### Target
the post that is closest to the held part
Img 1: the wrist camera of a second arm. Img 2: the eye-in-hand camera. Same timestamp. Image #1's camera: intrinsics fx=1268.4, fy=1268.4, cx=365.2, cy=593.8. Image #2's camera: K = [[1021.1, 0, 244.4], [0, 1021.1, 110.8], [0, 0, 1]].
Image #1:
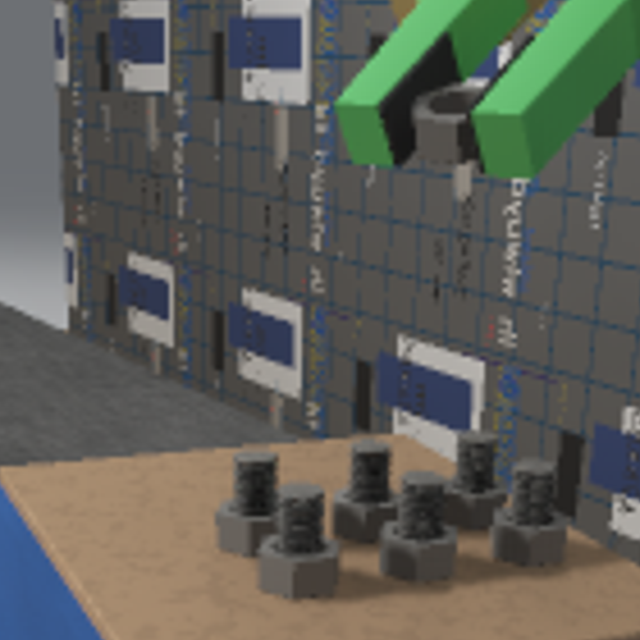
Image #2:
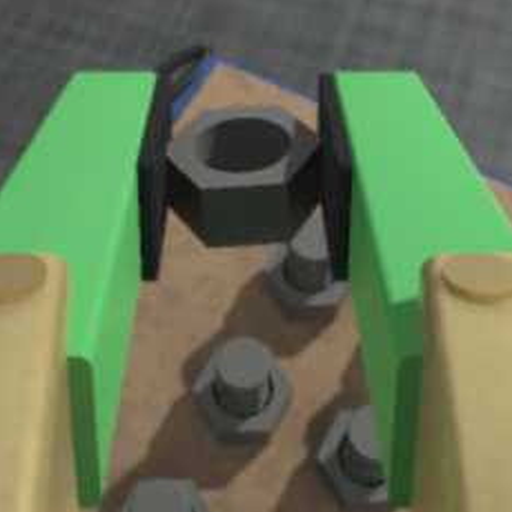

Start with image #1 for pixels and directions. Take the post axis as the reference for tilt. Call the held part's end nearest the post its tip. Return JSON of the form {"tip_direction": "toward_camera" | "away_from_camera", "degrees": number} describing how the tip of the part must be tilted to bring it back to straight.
{"tip_direction": "toward_camera", "degrees": 21}
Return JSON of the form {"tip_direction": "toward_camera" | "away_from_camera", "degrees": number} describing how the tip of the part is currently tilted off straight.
{"tip_direction": "away_from_camera", "degrees": 21}
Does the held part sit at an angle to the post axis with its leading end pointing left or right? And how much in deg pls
8° right
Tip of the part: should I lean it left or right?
Left.
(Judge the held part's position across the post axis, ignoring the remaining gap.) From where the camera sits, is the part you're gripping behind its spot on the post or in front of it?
Behind
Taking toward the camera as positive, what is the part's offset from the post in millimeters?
-4.8 mm
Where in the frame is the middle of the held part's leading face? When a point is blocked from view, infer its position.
(459, 145)
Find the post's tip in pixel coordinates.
(423, 476)
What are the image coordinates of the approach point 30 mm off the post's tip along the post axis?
(434, 296)
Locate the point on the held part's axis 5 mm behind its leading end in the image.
(457, 114)
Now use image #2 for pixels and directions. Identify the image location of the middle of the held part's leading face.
(247, 204)
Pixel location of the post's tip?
(242, 362)
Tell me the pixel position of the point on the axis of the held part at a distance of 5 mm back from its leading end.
(243, 160)
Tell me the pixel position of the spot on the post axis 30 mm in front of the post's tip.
(242, 263)
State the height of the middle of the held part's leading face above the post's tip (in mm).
52.8
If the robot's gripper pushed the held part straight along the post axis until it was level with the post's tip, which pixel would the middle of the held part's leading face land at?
(246, 399)
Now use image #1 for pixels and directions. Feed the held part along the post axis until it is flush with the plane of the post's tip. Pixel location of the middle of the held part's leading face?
(438, 469)
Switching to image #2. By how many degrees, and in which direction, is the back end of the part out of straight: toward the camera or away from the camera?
23°, away from the camera
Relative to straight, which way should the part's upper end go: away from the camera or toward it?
Its upper end should go toward the camera.
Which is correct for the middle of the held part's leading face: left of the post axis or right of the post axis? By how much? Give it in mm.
0.5 mm right
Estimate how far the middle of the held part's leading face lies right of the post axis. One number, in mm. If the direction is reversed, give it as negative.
0.5
